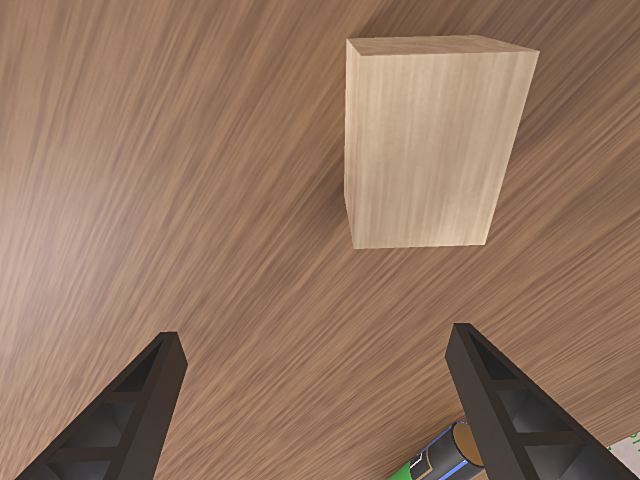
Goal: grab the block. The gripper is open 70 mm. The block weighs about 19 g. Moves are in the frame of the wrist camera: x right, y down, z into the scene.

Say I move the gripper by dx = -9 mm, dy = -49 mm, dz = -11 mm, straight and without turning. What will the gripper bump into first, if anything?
The block

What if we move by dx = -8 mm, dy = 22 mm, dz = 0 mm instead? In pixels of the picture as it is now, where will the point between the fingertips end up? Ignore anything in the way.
(285, 429)

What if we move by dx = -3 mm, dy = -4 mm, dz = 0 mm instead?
(303, 329)

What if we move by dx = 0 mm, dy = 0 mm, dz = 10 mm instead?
(316, 334)
